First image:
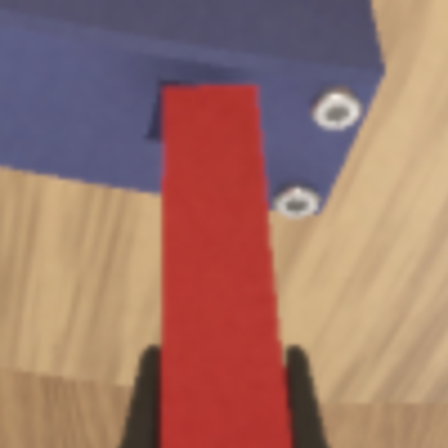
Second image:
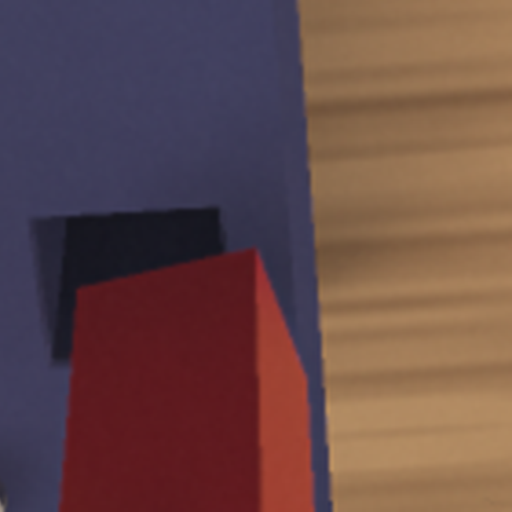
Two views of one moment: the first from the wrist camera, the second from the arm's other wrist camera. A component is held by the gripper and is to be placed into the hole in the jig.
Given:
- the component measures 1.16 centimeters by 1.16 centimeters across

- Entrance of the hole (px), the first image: (198, 118)
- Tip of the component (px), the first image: (210, 117)
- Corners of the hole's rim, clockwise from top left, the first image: (162, 80), (252, 94), (231, 152), (145, 140)
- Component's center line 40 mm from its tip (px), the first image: (222, 385)
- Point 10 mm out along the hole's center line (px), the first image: (197, 173)
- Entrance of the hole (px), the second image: (133, 288)
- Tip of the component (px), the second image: (193, 334)
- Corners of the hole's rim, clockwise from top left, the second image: (33, 221), (218, 210), (231, 354), (52, 364)
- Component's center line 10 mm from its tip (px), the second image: (191, 475)
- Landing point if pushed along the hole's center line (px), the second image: (194, 295)
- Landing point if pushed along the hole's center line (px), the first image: (210, 99)
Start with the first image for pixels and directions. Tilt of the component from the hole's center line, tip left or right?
Left
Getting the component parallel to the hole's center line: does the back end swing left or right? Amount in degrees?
Left, 2°
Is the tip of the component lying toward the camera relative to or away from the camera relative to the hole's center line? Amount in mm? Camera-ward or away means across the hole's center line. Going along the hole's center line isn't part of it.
Toward, 4 mm
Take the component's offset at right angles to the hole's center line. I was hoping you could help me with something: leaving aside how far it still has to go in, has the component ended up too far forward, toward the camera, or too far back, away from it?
forward
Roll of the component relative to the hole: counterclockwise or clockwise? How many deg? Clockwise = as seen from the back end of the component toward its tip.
Counterclockwise, 13°
